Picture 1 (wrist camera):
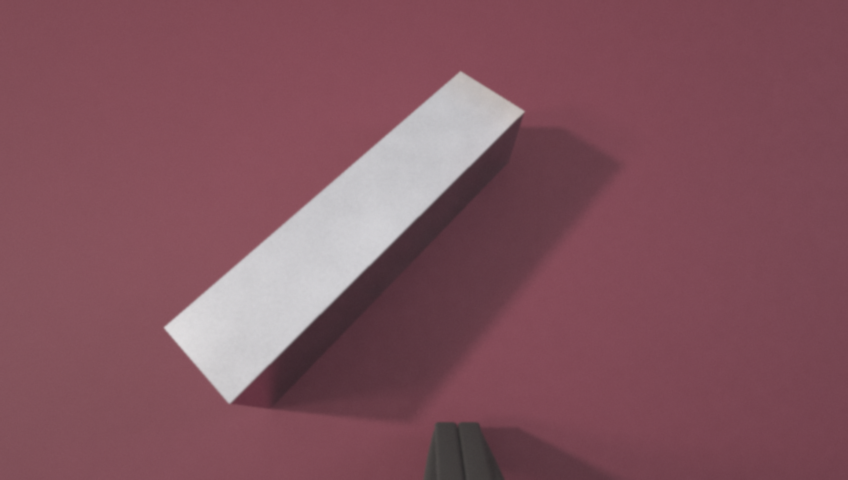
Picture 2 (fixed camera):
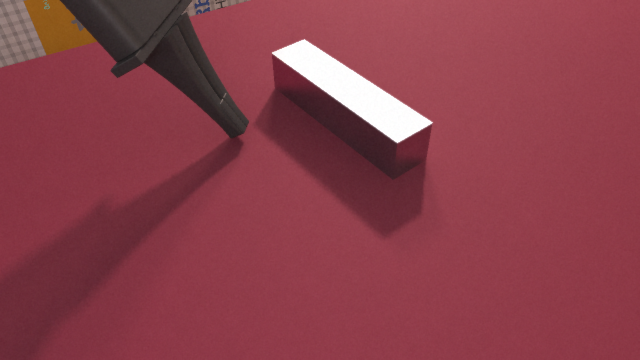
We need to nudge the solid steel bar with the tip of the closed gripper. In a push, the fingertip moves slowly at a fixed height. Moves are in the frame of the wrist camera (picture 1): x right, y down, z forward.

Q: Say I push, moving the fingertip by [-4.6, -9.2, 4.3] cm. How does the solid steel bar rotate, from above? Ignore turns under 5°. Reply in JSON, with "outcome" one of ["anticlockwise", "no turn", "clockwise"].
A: {"outcome": "clockwise"}

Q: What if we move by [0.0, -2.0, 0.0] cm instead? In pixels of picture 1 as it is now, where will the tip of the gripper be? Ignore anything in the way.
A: [457, 376]
